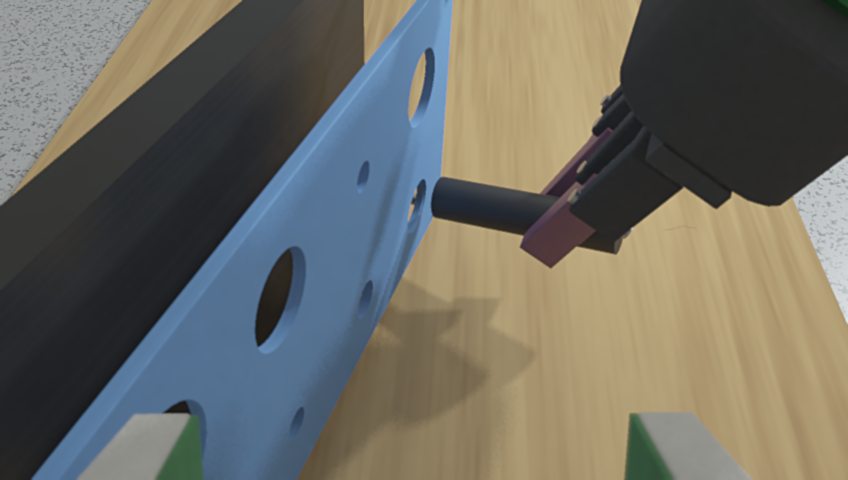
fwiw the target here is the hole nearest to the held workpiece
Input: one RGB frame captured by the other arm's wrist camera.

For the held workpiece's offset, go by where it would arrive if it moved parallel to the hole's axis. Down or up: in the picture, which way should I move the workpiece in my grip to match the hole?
down
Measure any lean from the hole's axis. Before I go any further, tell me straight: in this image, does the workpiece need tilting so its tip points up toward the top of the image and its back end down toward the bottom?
Yes
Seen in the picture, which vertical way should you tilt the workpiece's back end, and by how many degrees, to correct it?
Down, 3°
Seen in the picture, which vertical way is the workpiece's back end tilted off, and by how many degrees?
Up, 3°
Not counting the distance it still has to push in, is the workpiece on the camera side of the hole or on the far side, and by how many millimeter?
On the far side, 6 mm.
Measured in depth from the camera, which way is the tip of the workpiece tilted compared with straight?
Away from the camera
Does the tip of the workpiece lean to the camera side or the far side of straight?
It leans to the far side, by 11°.
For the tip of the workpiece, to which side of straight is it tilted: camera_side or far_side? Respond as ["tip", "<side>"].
["tip", "far_side"]
